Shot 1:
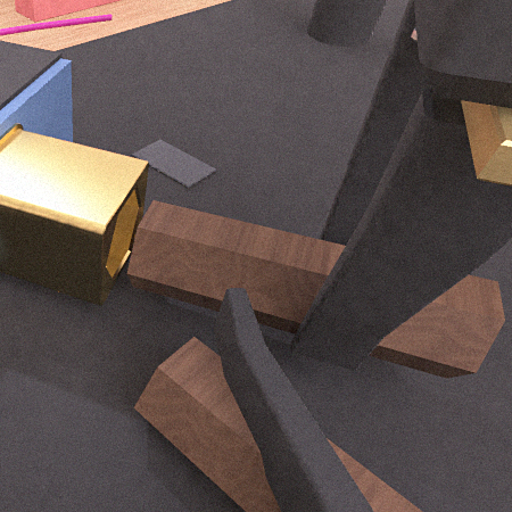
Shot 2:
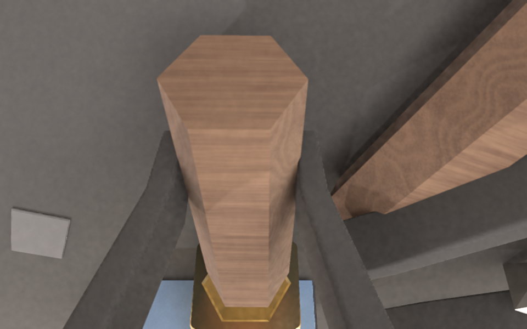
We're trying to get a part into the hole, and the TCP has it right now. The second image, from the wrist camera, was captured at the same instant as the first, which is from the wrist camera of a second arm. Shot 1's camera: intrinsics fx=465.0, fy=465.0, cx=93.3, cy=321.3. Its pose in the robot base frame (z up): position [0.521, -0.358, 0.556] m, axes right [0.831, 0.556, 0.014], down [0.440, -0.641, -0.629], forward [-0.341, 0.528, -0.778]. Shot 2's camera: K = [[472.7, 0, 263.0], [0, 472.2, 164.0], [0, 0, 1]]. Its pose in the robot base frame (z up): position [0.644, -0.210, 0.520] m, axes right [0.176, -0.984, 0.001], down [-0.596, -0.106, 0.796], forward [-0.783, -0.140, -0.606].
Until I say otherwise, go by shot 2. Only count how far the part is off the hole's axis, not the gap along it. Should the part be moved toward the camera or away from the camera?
toward the camera
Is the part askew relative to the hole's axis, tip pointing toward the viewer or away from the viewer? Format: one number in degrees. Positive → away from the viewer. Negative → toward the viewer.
2
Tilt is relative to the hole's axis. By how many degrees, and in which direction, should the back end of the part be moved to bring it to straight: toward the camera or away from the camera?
2°, away from the camera
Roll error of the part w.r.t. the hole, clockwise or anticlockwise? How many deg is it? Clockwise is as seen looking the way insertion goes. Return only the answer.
Clockwise, 1 degree
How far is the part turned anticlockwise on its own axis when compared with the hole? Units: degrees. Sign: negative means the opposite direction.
-1
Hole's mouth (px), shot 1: (125, 235)
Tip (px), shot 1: (142, 245)
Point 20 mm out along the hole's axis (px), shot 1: (175, 249)
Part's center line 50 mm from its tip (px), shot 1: (276, 280)
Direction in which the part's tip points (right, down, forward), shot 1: [-0.92, -0.29, 0.27]
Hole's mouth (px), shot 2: (246, 283)
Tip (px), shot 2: (247, 271)
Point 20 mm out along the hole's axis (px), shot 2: (244, 262)
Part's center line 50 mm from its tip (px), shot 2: (243, 212)
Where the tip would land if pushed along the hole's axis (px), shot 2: (248, 279)
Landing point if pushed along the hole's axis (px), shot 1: (124, 239)
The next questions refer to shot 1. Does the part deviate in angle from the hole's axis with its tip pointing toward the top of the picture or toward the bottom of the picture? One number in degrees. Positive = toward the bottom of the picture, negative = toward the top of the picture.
2
